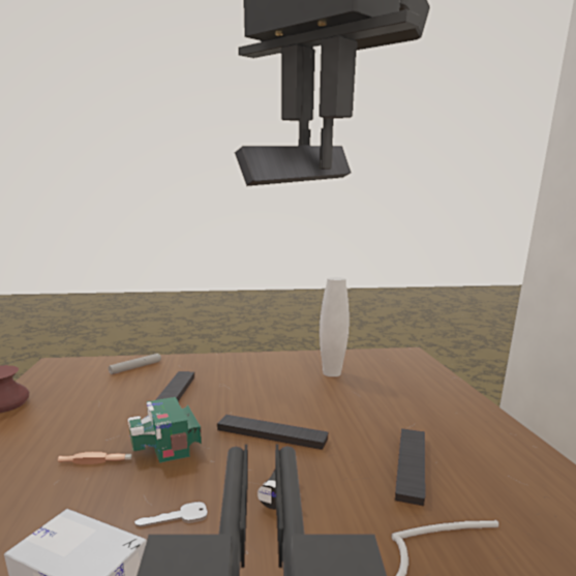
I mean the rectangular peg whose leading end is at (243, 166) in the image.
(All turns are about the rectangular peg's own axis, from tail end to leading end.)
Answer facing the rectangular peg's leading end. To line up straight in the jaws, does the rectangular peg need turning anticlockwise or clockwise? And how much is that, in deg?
Clockwise, 27 deg

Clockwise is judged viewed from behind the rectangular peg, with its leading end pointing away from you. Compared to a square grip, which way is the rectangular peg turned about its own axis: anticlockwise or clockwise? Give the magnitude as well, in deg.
Clockwise, 27 deg

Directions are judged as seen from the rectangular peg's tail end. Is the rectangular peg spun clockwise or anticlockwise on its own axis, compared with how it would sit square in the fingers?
Clockwise

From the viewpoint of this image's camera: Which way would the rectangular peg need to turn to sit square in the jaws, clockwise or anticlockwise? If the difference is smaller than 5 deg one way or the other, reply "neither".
Clockwise
